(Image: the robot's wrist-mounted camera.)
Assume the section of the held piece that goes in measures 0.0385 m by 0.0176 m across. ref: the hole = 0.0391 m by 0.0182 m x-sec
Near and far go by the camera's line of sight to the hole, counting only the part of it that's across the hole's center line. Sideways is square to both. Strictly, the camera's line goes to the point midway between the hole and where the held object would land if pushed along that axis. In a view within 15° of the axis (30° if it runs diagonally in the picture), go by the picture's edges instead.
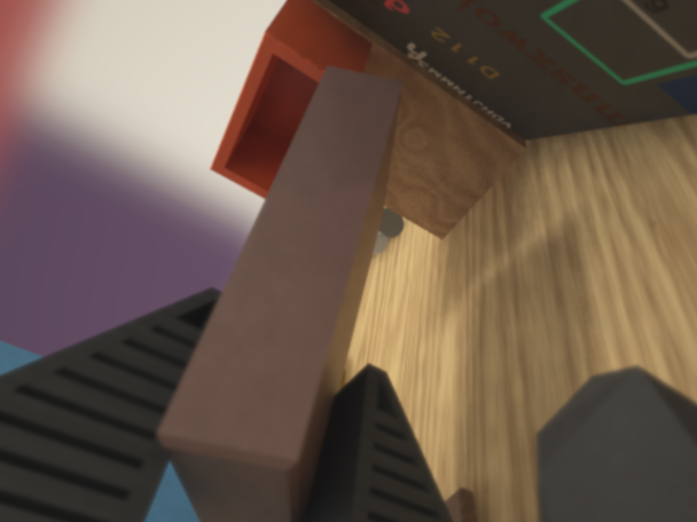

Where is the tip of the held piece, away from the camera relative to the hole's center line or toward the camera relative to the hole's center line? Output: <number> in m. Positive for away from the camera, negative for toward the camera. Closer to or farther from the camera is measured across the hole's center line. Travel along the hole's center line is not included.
-0.0144
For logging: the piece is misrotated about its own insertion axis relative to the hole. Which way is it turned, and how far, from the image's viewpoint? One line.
counterclockwise 23 degrees
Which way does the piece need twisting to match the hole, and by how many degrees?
Clockwise, 23°
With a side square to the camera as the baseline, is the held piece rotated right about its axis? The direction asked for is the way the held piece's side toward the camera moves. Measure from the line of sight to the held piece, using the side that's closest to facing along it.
no
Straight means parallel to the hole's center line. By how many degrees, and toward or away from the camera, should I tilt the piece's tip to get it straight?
4 degrees, away from the camera.
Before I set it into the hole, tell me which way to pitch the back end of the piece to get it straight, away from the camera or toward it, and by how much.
Toward the camera by 4°
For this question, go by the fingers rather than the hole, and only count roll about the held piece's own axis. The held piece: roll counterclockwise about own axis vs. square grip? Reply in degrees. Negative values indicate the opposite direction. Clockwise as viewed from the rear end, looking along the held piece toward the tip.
25
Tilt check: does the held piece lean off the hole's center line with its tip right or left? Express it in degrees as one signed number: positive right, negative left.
1
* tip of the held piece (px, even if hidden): (359, 144)
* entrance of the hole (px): (277, 133)
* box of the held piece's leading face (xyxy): [327, 68, 398, 206]
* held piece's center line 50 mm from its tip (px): (312, 285)
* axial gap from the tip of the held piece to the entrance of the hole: 0.0101 m
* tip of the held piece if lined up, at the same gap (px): (267, 153)
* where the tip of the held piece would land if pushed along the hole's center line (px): (365, 125)
